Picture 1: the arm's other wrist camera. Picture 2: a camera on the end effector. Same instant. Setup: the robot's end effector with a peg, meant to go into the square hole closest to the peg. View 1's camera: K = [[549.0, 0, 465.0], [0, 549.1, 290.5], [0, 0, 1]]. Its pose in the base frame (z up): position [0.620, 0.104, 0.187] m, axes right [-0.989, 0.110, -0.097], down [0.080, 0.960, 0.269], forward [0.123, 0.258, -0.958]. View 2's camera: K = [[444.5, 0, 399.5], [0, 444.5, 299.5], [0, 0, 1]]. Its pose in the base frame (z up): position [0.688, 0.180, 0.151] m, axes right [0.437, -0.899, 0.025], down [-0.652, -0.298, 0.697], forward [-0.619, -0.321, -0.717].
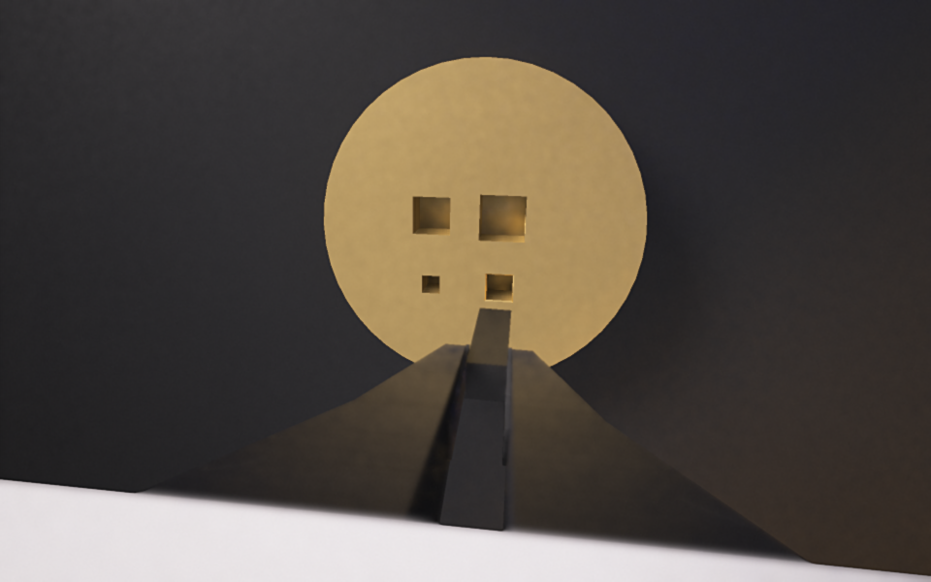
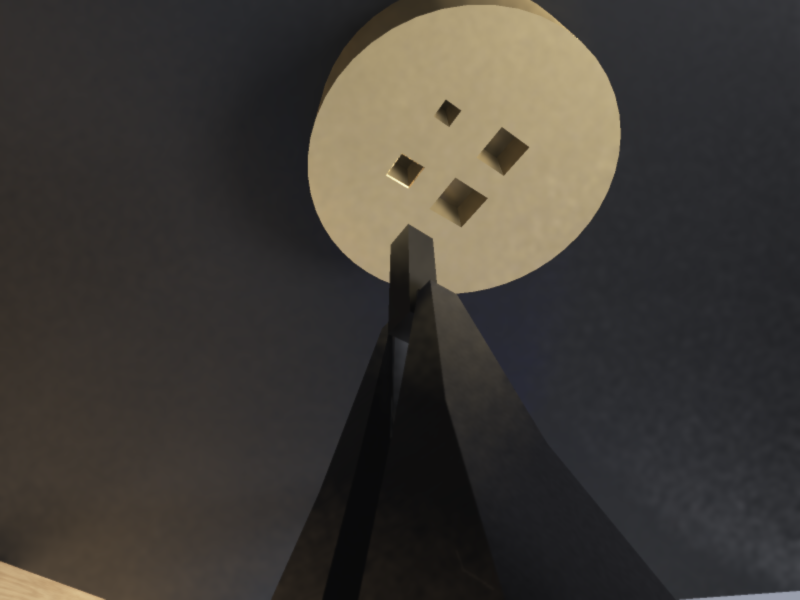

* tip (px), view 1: (494,323)
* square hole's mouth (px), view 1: (499,288)
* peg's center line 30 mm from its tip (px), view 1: (485,381)
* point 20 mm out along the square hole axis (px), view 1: (496,307)
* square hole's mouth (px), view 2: (405,171)
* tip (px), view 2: (411,241)
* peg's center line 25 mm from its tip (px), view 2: (413,311)
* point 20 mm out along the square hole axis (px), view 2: (407,207)
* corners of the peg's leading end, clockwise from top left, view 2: (408,223), (432,238), (414,258), (390,244)
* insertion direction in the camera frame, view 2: [-0.02, -0.70, 0.72]
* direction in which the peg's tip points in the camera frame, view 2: [0.00, -0.68, 0.74]
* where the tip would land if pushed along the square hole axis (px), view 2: (406,172)
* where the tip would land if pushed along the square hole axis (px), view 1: (499,286)

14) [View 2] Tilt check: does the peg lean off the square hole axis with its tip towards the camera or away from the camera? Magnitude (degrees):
away, 2°

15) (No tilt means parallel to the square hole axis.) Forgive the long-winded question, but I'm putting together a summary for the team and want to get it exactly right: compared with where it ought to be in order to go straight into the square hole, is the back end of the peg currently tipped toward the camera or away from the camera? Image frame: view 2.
Toward
